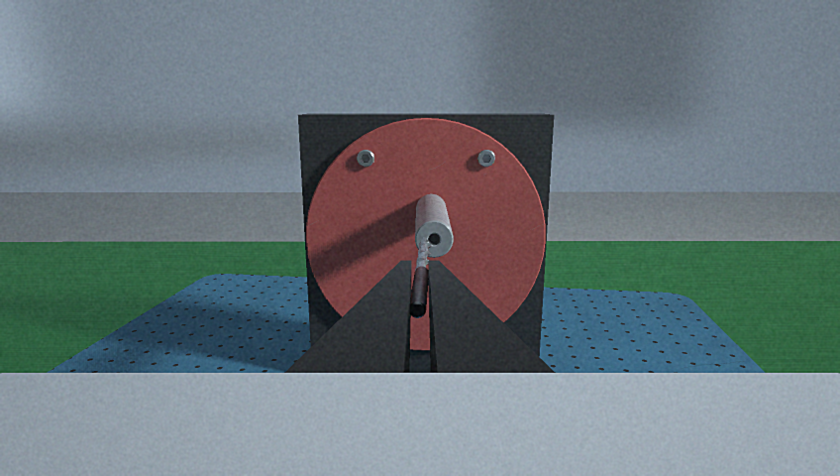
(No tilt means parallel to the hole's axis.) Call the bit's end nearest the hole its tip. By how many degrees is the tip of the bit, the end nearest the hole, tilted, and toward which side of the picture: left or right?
2.3° to the right

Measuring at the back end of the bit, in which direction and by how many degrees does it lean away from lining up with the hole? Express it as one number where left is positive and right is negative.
+2.3°

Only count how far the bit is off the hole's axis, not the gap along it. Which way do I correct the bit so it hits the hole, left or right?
right

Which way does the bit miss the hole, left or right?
left
